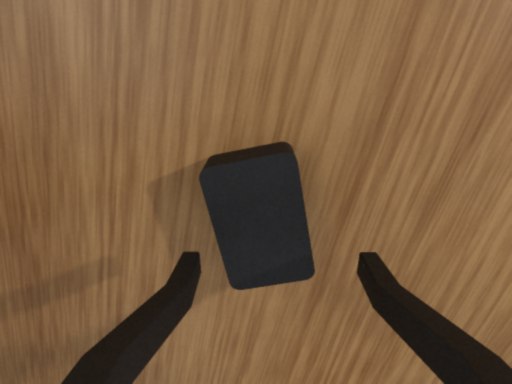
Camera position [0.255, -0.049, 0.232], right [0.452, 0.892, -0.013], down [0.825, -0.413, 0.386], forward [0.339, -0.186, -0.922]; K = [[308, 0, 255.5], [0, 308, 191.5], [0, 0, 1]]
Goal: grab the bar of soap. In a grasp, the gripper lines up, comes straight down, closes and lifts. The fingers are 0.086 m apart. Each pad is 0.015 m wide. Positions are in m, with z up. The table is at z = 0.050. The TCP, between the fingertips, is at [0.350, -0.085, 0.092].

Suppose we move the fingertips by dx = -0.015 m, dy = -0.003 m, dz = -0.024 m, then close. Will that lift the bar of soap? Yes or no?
Yes

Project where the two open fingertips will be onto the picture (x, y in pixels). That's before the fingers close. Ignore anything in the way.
[190, 222] and [333, 222]

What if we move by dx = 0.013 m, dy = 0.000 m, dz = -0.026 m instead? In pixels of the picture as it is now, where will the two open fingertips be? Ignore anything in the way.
[218, 253] and [352, 253]

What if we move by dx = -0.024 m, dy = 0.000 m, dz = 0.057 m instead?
[136, 307] and [381, 309]
